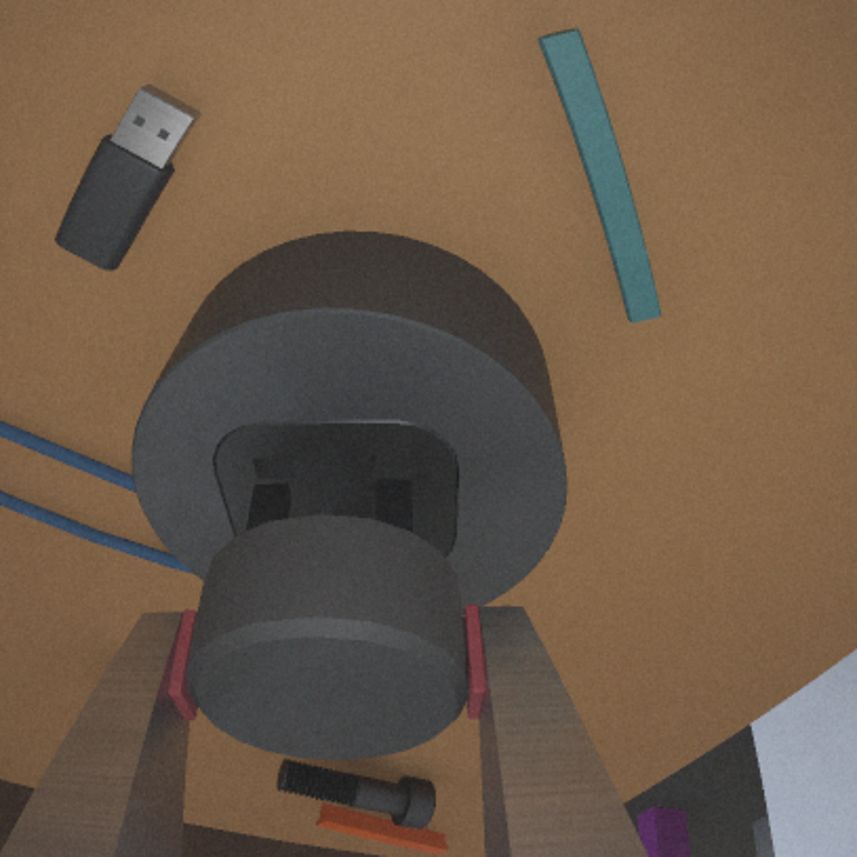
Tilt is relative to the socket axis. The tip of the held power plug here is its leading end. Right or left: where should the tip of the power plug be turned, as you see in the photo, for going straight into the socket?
right
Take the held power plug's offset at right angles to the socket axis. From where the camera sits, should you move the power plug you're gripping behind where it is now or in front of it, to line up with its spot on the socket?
In front
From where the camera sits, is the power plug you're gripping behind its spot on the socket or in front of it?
Behind
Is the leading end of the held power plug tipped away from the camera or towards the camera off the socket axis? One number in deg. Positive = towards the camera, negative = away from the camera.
-1
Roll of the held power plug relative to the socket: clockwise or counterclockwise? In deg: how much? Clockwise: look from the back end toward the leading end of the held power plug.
clockwise, 2 degrees
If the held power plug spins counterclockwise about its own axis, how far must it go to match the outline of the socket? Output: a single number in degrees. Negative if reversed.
2
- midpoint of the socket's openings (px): (338, 504)
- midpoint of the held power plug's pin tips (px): (337, 524)
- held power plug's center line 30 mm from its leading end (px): (328, 656)
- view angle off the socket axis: 45 degrees
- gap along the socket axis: 3.5 mm
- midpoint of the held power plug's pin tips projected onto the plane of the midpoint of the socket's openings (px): (339, 510)
